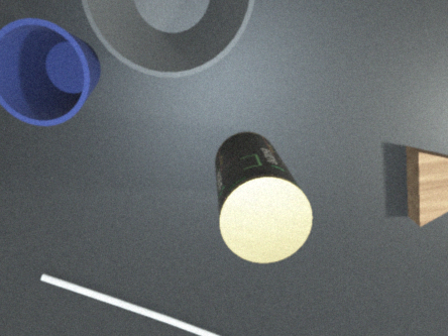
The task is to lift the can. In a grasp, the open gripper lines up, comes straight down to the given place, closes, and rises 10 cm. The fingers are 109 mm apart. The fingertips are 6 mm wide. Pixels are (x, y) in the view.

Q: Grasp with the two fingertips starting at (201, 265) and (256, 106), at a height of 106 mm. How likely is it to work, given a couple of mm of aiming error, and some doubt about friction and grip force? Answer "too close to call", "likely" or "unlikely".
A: too close to call
